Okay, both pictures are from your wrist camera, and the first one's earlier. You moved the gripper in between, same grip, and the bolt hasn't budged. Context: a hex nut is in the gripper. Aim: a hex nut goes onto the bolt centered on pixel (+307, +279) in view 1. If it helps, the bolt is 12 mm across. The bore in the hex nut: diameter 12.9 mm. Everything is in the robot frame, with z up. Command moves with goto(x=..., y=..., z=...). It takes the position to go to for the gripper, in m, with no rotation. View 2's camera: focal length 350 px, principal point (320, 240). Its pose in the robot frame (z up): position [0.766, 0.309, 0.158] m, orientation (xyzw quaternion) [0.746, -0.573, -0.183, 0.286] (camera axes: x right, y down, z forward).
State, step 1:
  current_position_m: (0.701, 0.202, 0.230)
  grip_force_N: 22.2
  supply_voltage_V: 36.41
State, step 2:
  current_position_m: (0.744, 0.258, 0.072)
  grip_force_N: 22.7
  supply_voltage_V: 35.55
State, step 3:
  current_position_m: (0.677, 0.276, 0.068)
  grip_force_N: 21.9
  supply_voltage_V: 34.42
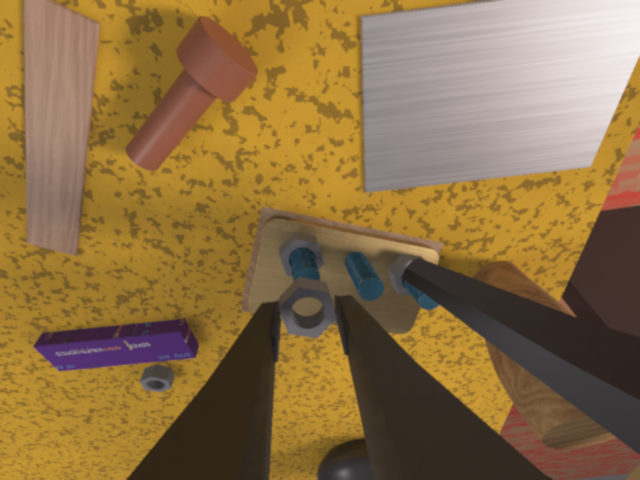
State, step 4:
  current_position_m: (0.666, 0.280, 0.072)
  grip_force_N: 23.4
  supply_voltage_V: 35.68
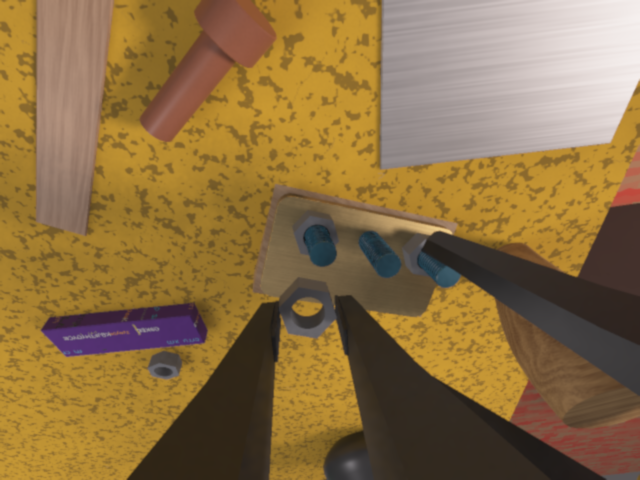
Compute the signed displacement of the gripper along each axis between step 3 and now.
(-0.011, 0.004, 0.004)
